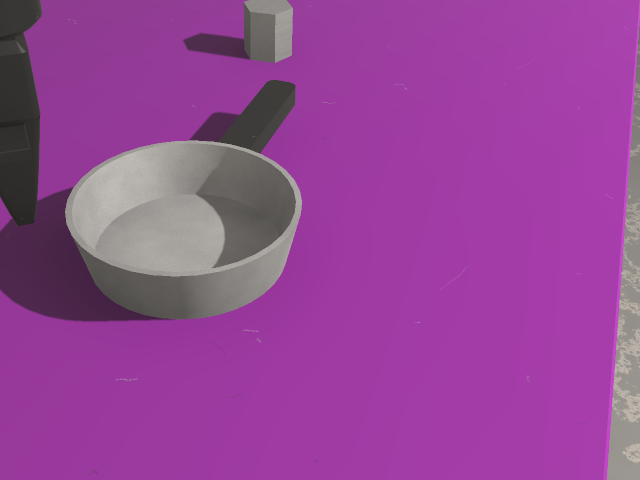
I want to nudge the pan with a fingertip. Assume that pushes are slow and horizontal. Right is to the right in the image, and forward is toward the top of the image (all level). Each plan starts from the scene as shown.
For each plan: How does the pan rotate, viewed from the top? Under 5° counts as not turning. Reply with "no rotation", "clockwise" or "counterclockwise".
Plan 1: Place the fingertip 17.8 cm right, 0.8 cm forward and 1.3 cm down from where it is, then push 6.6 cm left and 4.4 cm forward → counterclockwise
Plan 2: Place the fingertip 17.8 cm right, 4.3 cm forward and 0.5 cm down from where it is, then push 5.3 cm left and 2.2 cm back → no rotation
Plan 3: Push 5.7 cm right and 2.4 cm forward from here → clockwise
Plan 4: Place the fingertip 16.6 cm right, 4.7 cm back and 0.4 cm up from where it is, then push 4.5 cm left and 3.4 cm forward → no rotation
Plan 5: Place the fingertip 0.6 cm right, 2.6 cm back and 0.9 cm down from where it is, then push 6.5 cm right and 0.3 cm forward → counterclockwise
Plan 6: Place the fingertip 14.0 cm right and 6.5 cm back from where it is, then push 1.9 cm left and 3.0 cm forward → no rotation
